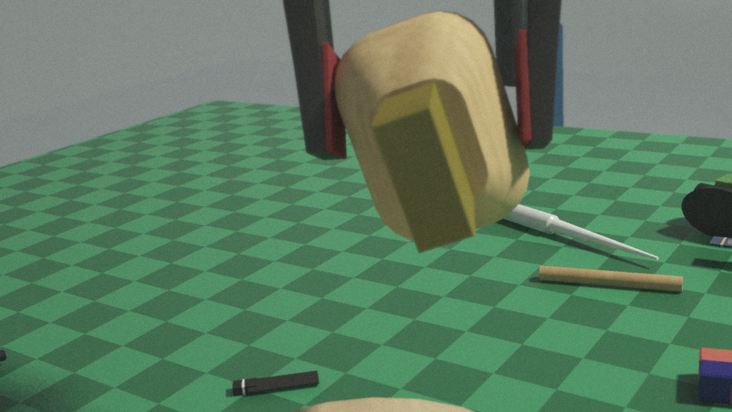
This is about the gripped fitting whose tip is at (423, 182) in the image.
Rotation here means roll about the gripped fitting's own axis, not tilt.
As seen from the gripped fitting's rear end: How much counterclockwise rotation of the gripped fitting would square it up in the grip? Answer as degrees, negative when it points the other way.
+16
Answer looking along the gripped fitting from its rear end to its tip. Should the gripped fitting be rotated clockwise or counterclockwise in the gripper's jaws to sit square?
counterclockwise
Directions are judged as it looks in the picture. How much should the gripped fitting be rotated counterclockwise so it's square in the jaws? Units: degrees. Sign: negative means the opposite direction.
-16
